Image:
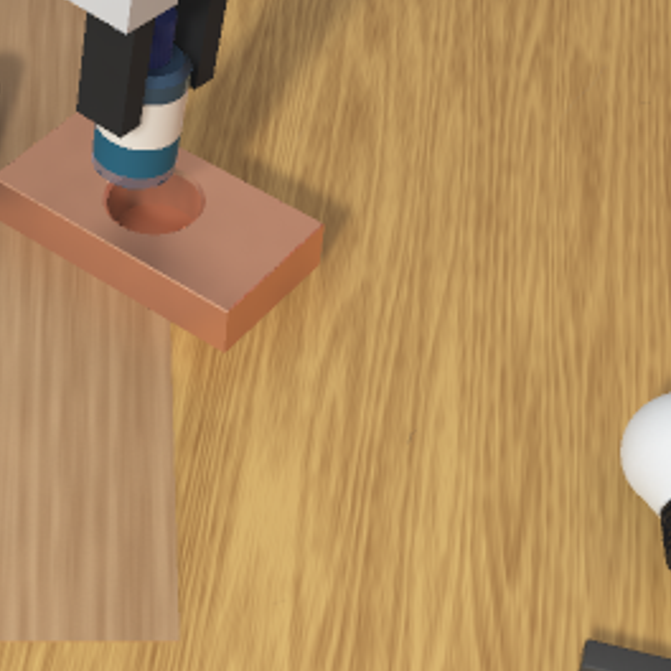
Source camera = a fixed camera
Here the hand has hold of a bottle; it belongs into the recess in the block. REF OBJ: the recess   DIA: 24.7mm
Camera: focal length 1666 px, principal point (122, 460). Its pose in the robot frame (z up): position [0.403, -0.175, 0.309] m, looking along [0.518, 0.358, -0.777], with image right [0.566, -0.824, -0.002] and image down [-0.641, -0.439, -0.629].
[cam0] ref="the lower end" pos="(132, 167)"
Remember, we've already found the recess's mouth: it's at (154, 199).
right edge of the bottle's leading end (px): (166, 170)
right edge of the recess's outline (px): (201, 199)
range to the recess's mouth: 43.9 cm
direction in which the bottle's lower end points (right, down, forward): [-0.11, 0.66, 0.75]
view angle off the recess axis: 48 deg
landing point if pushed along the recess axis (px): (132, 210)
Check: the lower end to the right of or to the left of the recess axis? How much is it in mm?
5.6 mm left
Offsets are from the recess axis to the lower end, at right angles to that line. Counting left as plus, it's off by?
5.6 mm
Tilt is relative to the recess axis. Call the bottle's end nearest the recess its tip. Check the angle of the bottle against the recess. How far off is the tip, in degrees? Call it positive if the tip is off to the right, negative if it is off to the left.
-6°
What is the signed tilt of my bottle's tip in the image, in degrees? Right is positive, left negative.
-6°
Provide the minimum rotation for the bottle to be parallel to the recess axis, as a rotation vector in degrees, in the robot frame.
[-4, -6, 0]
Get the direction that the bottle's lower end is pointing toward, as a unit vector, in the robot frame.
[-0.10, 0.07, -0.99]
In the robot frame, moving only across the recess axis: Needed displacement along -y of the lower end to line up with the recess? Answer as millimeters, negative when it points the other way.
2.2
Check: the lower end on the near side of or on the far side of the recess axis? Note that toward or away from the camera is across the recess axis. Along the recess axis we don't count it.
near side
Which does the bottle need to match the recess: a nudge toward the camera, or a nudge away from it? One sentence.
It needs a nudge away from the camera.
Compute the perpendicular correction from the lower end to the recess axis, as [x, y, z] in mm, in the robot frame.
[6.9, -2.2, 0.0]
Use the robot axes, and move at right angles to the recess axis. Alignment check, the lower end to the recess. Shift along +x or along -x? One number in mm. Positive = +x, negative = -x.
6.9
